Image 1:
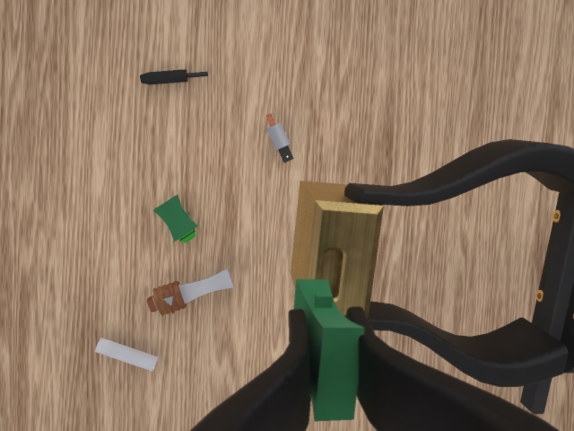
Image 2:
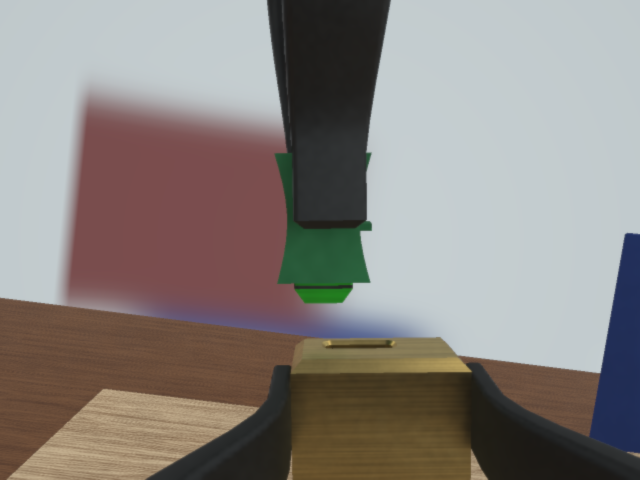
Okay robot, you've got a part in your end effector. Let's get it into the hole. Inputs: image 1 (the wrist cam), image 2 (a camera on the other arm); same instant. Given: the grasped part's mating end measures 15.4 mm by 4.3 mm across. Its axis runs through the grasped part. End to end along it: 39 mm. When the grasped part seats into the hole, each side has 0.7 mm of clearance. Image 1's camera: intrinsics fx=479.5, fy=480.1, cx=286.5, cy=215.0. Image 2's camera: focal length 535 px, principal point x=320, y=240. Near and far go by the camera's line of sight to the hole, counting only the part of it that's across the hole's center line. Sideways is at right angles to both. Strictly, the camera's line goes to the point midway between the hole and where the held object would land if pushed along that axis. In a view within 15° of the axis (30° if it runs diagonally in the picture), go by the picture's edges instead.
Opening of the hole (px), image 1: x=332, y=275
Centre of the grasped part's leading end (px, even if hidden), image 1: x=304, y=308
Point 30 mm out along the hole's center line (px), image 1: x=352, y=311
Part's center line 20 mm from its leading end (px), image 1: x=319, y=337
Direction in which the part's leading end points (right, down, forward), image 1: [-0.17, -0.21, 0.96]
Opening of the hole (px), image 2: x=359, y=344
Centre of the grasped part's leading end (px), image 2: x=323, y=301
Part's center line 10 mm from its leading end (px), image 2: x=323, y=265
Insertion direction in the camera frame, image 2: [0.01, 1.00, 0.08]
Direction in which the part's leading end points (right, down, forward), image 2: [0.01, 0.99, 0.17]
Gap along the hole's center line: 9 mm
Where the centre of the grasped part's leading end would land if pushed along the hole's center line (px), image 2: x=324, y=334
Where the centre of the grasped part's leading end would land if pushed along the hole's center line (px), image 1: x=301, y=298
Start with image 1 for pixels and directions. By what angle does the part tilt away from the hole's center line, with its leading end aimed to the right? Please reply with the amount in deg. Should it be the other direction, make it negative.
-5
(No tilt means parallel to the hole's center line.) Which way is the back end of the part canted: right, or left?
It's canted right.
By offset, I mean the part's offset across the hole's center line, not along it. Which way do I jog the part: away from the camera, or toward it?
toward
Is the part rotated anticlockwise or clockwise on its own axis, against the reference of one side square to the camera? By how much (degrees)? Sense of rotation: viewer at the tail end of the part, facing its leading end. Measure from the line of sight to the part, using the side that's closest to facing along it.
31 degrees clockwise
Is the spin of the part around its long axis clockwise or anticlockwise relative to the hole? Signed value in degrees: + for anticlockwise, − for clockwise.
1
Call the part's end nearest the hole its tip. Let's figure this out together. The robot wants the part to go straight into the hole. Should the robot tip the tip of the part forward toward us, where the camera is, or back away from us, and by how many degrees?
Back away from us, 2 degrees.
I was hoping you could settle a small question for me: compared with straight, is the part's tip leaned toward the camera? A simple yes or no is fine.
Yes
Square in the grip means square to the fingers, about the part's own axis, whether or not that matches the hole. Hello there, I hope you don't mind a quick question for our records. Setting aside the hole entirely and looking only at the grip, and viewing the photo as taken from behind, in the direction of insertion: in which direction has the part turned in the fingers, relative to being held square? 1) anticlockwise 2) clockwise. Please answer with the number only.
2
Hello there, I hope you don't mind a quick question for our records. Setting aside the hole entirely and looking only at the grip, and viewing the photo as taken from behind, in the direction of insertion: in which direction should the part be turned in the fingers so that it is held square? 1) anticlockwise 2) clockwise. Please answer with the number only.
1
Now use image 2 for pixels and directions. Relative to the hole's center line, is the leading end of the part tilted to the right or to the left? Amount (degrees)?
0 degrees
